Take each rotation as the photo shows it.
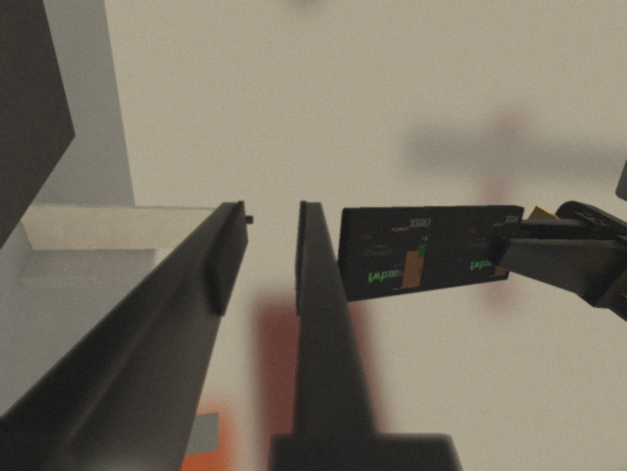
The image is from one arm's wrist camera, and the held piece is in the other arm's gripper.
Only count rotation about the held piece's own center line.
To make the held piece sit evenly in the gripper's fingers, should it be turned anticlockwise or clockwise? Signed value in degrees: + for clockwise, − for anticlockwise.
15
